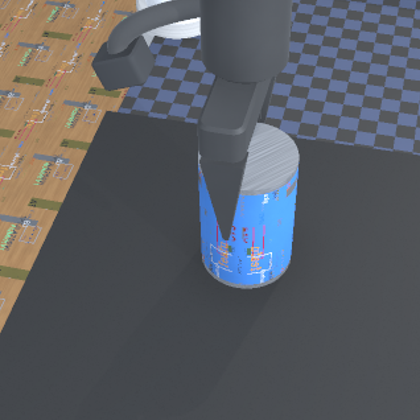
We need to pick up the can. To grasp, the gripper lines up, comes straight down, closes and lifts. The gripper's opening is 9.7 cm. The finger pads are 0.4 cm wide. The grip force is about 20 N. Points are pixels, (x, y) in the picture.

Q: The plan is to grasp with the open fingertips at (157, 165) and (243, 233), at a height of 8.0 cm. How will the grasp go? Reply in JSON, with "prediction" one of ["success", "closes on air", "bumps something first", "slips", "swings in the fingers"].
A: {"prediction": "slips"}
